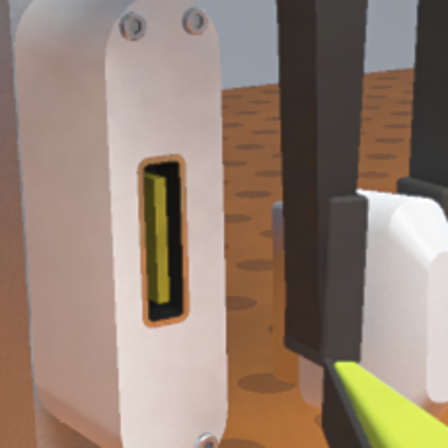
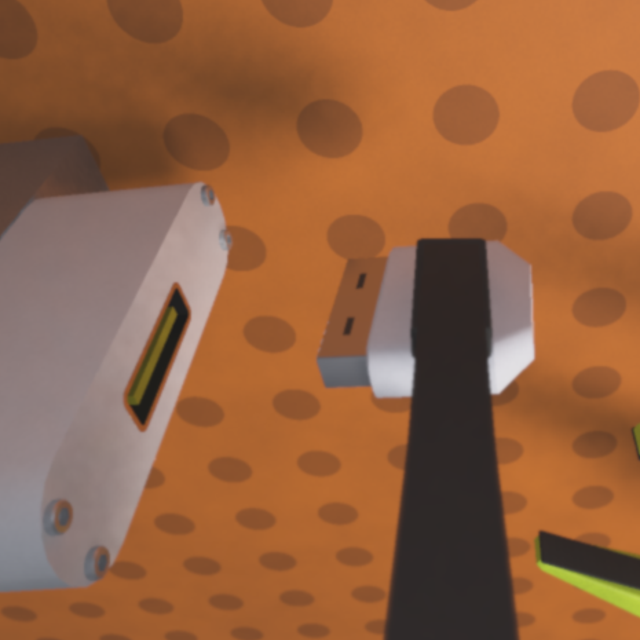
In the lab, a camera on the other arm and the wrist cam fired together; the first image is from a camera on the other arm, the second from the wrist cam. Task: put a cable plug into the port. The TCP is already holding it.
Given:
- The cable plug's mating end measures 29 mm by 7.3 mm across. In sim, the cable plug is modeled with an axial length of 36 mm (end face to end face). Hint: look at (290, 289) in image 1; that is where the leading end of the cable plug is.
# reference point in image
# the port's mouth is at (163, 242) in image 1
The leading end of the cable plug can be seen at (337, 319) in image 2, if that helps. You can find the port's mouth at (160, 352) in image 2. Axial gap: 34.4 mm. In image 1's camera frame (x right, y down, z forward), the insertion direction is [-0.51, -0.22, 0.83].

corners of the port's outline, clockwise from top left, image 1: (142, 164), (179, 159), (184, 315), (148, 323)
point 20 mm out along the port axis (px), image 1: (224, 264)
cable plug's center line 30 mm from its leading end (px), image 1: (417, 320)
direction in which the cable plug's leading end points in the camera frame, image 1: [-0.52, -0.15, 0.84]
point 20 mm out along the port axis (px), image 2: (264, 343)
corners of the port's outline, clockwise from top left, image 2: (176, 285), (189, 313), (143, 428), (125, 399)
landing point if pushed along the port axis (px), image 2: (157, 334)
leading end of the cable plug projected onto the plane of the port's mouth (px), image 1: (178, 248)
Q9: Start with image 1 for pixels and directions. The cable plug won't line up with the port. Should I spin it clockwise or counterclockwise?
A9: Spin it 3.0° counterclockwise.
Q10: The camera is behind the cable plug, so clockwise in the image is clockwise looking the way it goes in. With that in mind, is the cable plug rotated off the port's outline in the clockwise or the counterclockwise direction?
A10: It's rotated off in the clockwise direction.
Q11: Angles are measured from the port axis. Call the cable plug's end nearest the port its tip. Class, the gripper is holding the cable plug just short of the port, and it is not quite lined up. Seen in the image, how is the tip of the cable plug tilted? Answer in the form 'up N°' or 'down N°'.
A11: down 4.0°
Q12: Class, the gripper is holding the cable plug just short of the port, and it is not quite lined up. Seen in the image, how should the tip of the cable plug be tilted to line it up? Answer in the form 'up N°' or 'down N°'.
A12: up 4.0°
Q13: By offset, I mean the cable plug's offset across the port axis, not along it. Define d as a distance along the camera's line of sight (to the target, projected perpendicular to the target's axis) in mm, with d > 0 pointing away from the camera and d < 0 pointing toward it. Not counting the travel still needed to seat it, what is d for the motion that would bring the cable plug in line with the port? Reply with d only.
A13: -3.5
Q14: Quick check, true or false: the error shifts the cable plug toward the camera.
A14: False
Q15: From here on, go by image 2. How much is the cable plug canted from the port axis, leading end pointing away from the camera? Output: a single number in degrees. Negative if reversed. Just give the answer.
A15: 3.5
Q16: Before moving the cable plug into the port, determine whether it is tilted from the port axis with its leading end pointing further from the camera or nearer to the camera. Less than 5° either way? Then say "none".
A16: none
